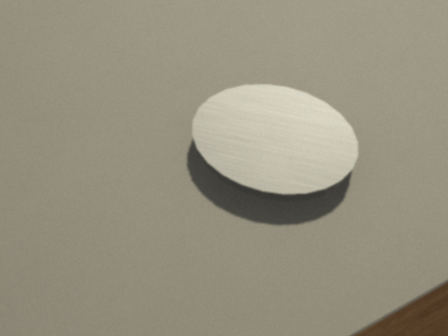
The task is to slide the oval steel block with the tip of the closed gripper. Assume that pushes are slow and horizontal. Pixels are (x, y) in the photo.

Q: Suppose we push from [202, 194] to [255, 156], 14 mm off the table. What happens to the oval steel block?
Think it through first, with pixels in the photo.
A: In the photo, it goes mostly right.
The center of mass is at [274, 143].
The push's line passes through the center of mass.
Pushing right, through the center of mass, slides it with almost no turn.
Answer: It slides along with almost no turn.
